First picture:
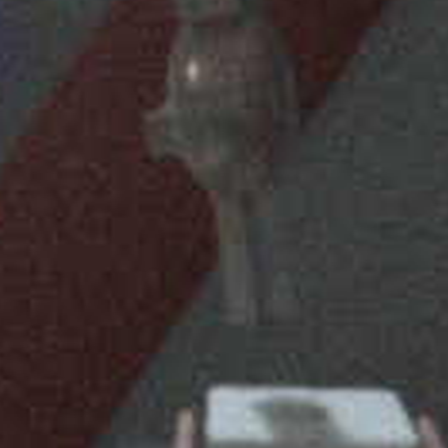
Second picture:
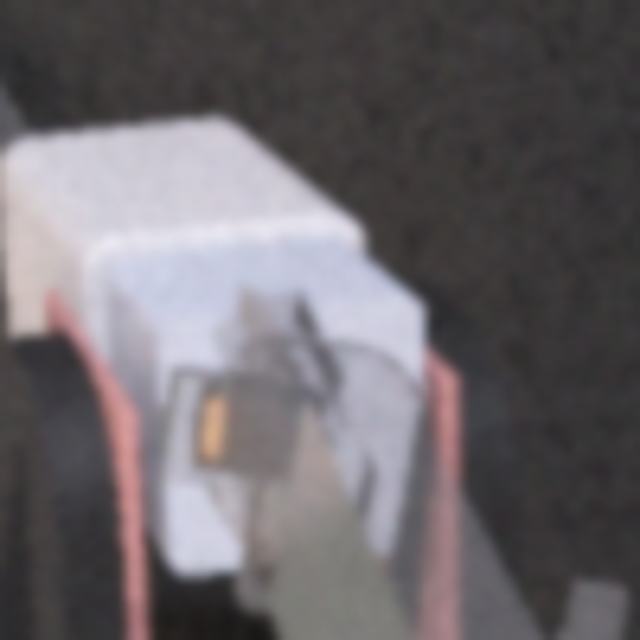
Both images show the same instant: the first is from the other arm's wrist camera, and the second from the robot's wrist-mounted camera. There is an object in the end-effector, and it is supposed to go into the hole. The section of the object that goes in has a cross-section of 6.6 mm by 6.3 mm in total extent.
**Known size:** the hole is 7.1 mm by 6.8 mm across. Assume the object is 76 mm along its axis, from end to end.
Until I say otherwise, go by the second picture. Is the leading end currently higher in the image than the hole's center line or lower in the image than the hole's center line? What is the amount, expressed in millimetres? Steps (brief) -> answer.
Leading end at (262, 322), hole at (294, 435)
Gap along the axis ≈ 6.6 mm
Pushed straight in, it lands at (232, 292)
Its miss has a component of 144.9 px up in the image
Scale that way ≈ 13.56 px/mm
Offset = 144.9 / 13.56 = 10.7 mm
=> 10.7 mm higher
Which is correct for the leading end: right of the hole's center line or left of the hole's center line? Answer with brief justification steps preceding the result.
Leading end at (262, 322), hole at (294, 435)
Gap along the axis ≈ 6.6 mm
Pushed straight in, it lands at (232, 292)
Its miss has a component of 70.0 px left
Scale that way ≈ 14.04 px/mm
Offset = 70.0 / 14.04 = 5.0 mm
=> Left
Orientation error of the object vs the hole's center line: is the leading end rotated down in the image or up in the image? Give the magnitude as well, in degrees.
1° up
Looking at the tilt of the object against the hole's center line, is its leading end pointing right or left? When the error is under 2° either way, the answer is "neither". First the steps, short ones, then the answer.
Leading end at (262, 322)
30 mm back along its center line: (341, 504)
If it were straight, that would be at (432, 495)
The difference has a component of 87.6 px left
At about 17.64 px/mm, that's 87.6 / 17.64 = 5.0 mm
Its back end leans asin(5.0 / 30) = 10° that way, so its leading end points right
=> Right
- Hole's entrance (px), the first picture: (307, 413)
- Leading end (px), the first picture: (264, 321)
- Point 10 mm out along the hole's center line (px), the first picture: (311, 308)
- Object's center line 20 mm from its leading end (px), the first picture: (237, 123)
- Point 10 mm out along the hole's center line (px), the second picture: (343, 490)
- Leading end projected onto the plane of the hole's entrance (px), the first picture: (263, 384)
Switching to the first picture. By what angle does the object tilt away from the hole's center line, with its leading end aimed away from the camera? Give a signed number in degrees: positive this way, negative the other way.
1
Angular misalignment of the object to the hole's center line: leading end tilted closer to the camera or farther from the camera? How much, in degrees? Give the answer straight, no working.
1° farther
